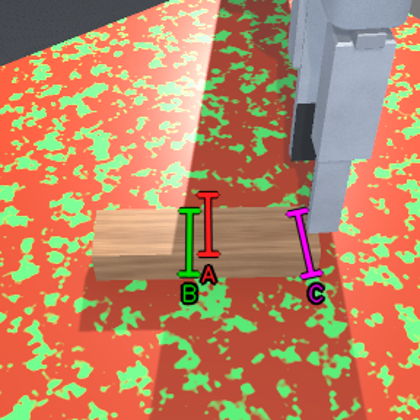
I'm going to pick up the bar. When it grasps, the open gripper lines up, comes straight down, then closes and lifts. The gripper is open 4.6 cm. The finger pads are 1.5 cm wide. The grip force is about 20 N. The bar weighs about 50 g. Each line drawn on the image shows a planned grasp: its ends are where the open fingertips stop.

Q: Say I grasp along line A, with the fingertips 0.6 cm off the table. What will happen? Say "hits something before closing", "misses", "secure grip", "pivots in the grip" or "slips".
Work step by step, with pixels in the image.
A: Open fingertips: (207, 194) and (208, 254)
Way in: a finger hits the bar at (221, 236).
Answer: hits something before closing
